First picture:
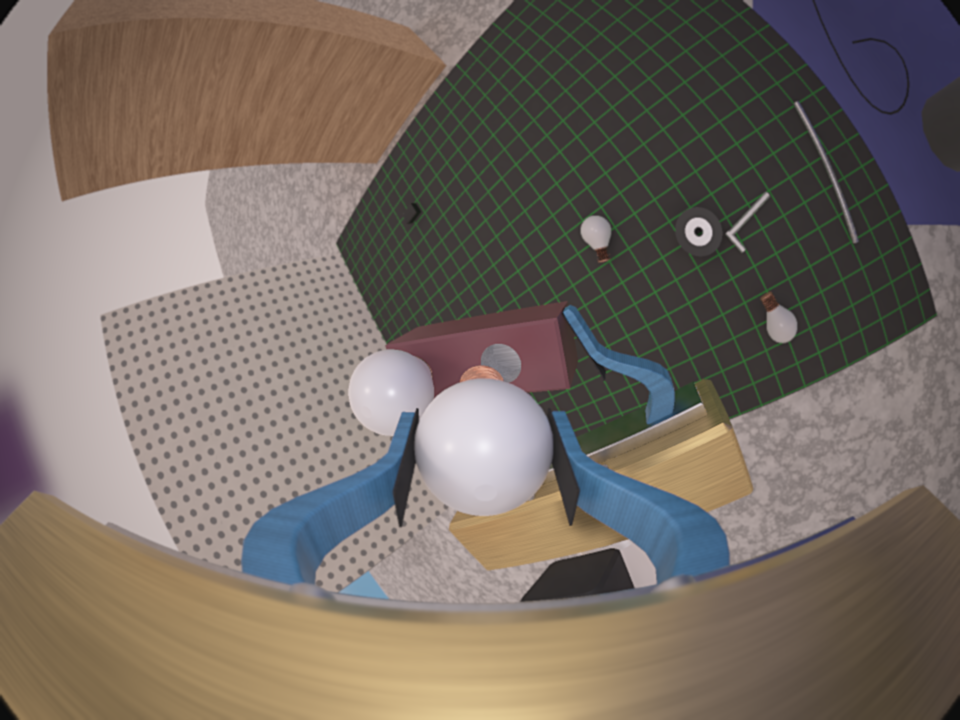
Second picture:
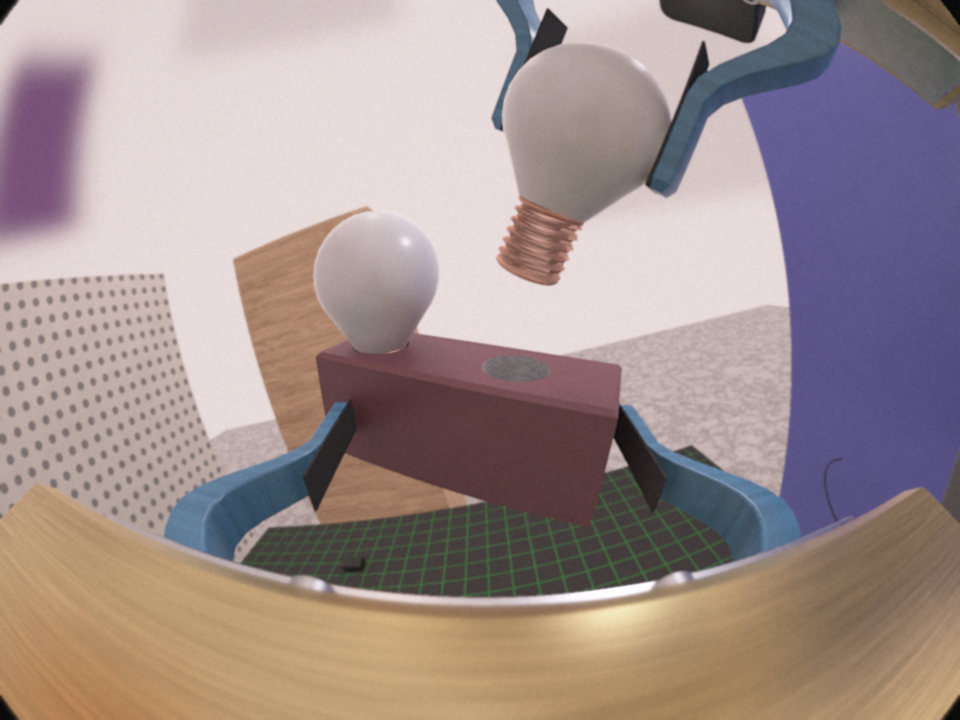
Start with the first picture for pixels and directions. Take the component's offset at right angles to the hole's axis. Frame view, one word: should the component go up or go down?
down

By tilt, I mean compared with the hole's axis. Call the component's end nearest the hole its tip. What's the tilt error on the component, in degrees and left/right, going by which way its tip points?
21° left

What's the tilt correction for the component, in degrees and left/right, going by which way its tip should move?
21° right

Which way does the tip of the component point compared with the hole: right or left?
Left
